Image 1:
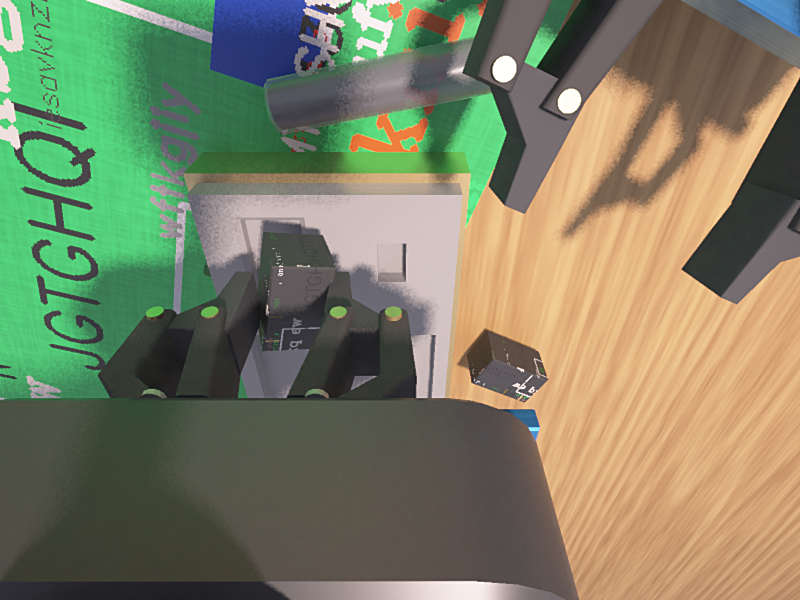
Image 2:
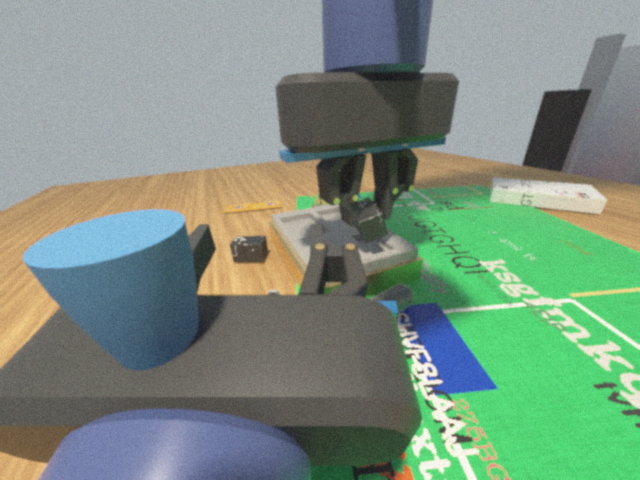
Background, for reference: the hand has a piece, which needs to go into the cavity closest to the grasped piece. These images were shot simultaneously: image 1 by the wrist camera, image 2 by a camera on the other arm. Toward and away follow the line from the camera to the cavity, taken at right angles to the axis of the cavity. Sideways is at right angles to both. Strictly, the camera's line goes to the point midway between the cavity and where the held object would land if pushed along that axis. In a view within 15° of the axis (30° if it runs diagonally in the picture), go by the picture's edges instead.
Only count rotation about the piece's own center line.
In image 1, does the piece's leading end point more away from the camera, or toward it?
away
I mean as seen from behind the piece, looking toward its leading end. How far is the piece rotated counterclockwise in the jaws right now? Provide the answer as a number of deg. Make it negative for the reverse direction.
-14.6
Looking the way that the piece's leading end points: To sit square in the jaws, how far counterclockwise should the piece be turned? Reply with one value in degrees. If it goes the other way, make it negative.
14.6
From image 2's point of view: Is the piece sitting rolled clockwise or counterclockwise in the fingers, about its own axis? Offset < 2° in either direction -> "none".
clockwise
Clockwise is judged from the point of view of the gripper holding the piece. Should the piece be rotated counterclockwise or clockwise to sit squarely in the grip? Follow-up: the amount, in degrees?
counterclockwise, 14.6°
